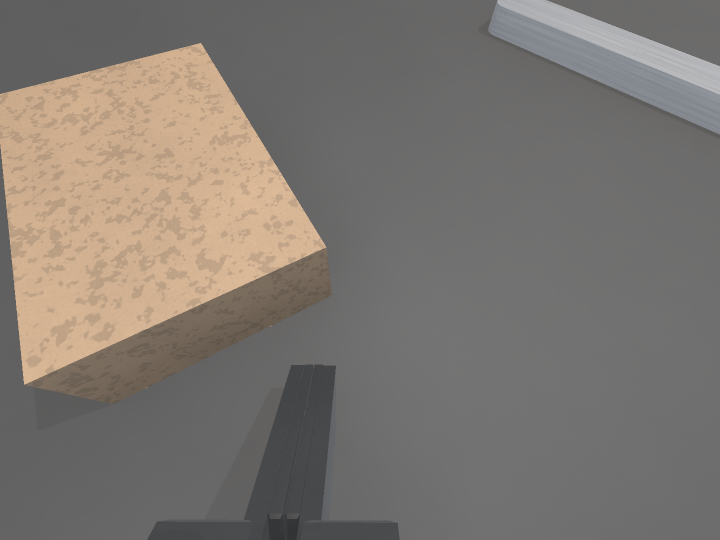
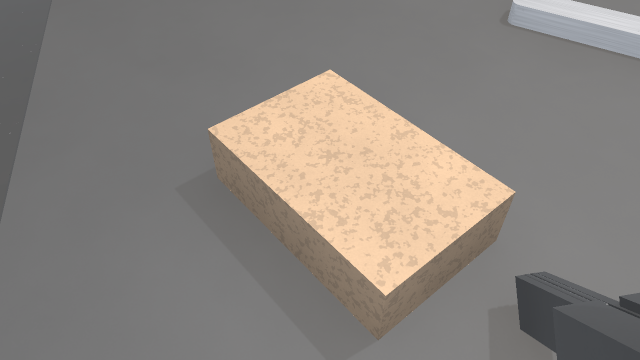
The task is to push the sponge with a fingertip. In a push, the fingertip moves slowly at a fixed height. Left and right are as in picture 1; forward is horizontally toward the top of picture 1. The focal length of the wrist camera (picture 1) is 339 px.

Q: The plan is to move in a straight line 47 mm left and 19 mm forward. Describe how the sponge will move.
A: It slides, and turns clockwise by about 15° (seen from above).

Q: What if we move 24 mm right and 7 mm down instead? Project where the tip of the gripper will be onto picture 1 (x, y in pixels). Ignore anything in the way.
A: (401, 398)

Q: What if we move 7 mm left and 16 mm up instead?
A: (277, 383)
